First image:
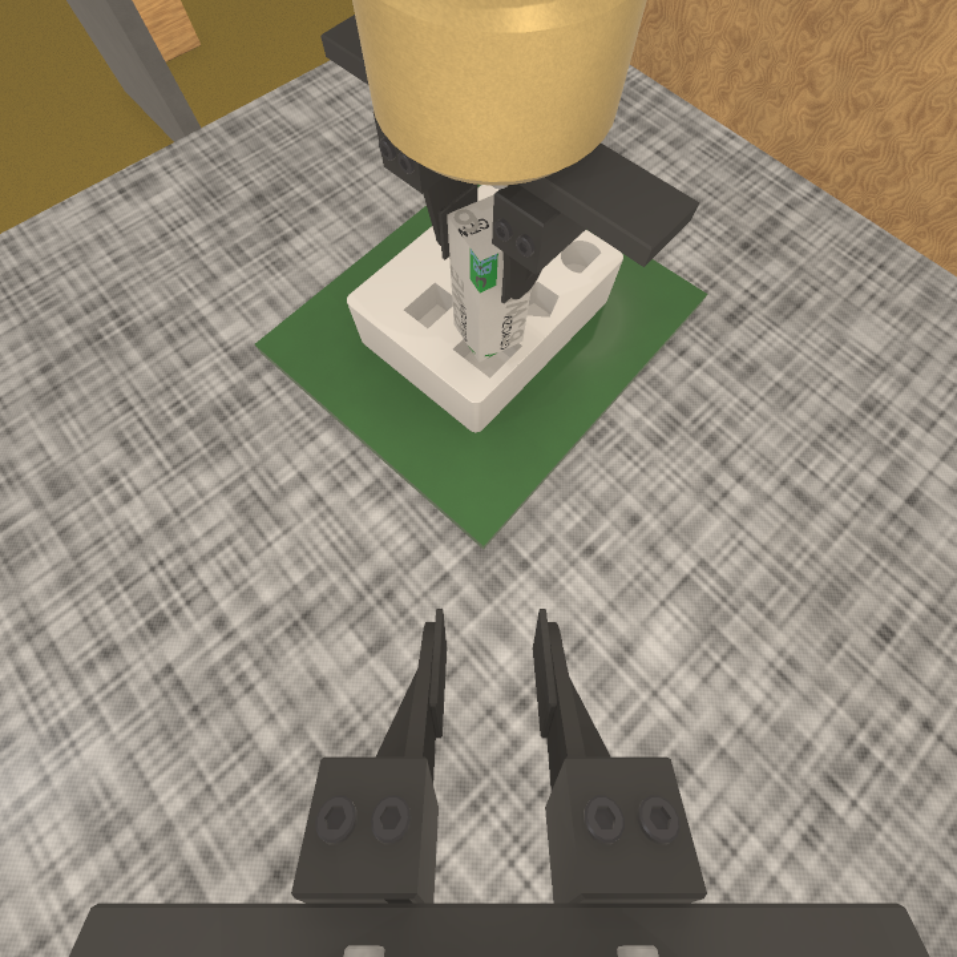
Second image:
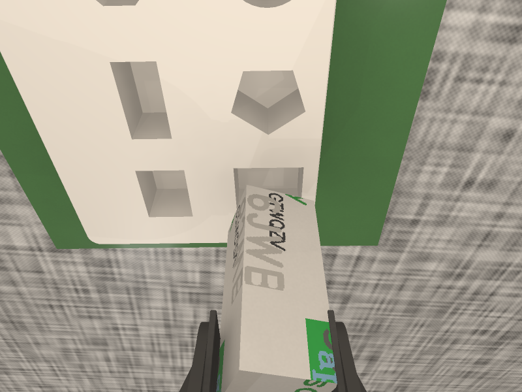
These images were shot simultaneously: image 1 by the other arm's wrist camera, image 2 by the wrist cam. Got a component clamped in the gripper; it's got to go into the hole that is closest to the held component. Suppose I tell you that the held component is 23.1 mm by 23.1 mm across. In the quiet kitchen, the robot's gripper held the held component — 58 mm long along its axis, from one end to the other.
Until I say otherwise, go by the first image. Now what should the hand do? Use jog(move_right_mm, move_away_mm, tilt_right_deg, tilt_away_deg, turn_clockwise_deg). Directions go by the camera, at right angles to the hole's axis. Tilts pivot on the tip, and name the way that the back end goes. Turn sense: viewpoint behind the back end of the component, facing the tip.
jog(-0.1, 0.1, 0, 0, -19)
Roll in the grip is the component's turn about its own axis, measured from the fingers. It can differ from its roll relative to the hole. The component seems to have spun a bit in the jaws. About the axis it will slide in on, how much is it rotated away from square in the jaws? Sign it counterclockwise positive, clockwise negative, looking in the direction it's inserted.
-17.8°
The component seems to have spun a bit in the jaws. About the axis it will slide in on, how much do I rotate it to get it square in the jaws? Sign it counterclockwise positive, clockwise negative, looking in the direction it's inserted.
17.8°
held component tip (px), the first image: (488, 332)
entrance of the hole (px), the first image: (487, 347)
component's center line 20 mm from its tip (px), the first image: (489, 302)
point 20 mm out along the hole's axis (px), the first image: (488, 320)
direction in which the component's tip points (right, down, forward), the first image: [0.00, 0.33, 0.95]
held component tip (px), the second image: (269, 216)
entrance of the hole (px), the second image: (268, 193)
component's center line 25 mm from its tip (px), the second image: (270, 277)
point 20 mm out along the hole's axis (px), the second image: (269, 235)
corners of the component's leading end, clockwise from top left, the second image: (246, 184), (314, 200), (289, 244), (228, 231)
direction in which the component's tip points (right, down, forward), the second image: [0.00, -0.68, 0.73]
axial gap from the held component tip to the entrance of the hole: 11.5 mm
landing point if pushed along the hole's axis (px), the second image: (269, 193)
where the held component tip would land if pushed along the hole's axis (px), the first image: (487, 347)
